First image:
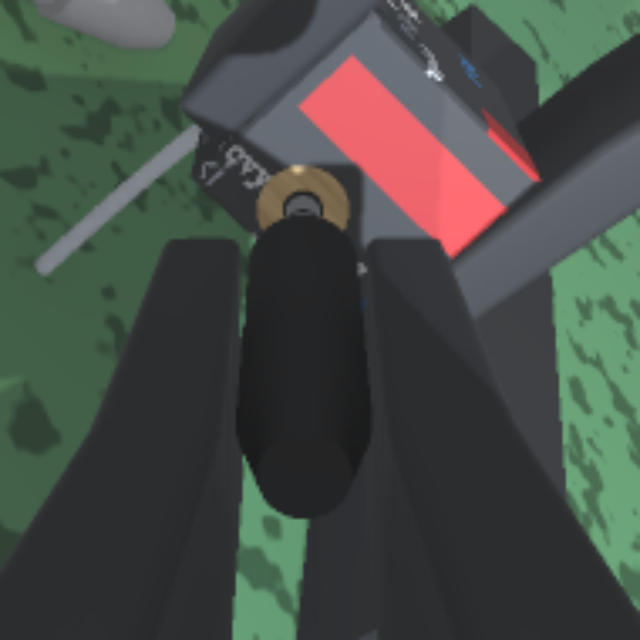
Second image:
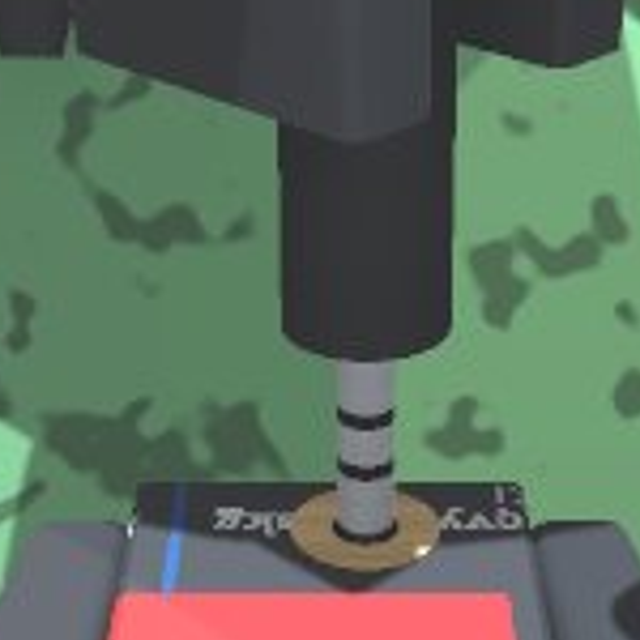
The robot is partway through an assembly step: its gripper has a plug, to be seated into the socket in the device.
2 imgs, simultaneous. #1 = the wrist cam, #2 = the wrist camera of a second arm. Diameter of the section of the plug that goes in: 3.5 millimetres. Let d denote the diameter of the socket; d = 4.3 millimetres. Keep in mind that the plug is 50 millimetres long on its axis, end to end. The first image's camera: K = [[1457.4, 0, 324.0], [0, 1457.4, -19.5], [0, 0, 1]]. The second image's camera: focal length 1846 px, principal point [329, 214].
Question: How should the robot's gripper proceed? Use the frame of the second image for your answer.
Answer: It's lined up and straight, so slide it straight in.
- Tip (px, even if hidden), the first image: [302, 210]
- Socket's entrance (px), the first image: [303, 209]
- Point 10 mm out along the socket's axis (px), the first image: [303, 247]
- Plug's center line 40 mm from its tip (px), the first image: [304, 406]
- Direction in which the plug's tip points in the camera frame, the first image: [-0.02, -0.22, 0.98]
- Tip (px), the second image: [365, 525]
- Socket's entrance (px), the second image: [365, 527]
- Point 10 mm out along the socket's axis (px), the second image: [366, 385]
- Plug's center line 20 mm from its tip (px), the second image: [366, 231]
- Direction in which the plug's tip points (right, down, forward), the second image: [0.01, 0.93, 0.38]
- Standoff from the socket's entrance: 0 mm
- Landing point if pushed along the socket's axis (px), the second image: [365, 527]
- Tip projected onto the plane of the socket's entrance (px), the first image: [302, 209]
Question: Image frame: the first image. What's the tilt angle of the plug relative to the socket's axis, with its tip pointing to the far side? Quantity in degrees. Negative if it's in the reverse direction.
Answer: 0
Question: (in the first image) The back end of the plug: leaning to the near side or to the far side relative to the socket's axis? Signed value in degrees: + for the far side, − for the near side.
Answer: 0
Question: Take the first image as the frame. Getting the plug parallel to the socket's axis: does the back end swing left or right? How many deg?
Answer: 0 deg
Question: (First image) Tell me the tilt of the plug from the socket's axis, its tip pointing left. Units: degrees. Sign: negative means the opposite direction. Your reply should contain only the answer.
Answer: 0
